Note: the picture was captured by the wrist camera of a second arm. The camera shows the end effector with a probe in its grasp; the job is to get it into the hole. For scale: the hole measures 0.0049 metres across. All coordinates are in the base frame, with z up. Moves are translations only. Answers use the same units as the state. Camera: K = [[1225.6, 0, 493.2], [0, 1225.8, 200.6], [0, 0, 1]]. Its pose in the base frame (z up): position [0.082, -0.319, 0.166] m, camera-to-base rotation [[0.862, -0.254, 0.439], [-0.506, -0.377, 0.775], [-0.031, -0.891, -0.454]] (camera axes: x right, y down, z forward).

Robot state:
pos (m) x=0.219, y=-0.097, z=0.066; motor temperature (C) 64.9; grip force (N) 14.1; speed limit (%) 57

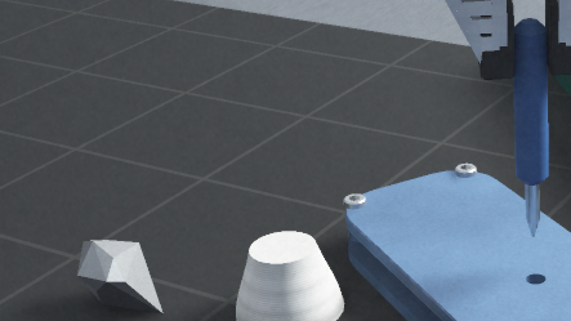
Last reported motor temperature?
64.9 C
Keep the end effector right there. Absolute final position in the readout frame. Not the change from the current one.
x=0.219, y=-0.097, z=0.066
